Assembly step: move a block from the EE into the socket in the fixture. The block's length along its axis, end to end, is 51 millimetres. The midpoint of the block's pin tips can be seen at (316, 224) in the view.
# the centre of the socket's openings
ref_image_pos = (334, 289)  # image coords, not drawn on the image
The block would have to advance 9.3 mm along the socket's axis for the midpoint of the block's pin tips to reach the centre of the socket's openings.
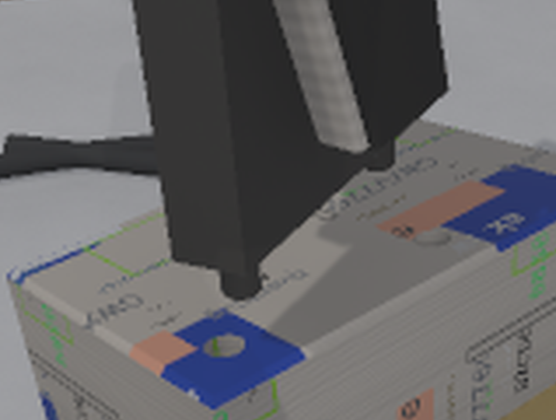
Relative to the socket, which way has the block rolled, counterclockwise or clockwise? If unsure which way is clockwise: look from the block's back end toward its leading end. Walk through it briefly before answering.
Across its leading end, its midline runs from (300, 221) to (332, 226)
Matched to the socket, that would run from (304, 219) to (328, 229)
So it's rolled about 20° counterclockwise
Answer: Counterclockwise
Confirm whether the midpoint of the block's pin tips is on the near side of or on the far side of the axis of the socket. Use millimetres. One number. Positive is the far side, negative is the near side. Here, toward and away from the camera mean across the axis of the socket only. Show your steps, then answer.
Leading end at (316, 224), socket at (334, 289)
Gap along the axis ≈ 9.3 mm
Pushed straight in, it lands at (320, 284)
Its miss has a component of 5.4 px to the far side
Scale that way ≈ 3.41 px/mm
Offset = 5.4 / 3.41 = 1.6 mm
Answer: 1.6
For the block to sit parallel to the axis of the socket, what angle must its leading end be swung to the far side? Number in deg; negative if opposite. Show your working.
Leading end at (316, 224)
10 mm back along its center line: (312, 153)
If it were straight, that would be at (310, 152)
The difference has a component of 0.7 px to the near side
At about 2.87 px/mm, that's 0.7 / 2.87 = 0.2 mm
Its back end leans asin(0.2 / 10) = 1° that way, so its leading end points to the far side
Answer: -1
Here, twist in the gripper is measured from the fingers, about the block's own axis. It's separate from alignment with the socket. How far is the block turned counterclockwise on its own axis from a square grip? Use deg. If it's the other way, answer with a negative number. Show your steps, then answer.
Across its leading end, its midline runs from (300, 221) to (332, 226)
Square in the fingers, that would run from (304, 219) to (328, 229)
So it's rolled about 20° counterclockwise
Answer: 20
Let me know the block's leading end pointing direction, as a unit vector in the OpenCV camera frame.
[0.12, 0.78, 0.61]
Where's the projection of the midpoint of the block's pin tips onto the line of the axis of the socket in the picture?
(330, 227)
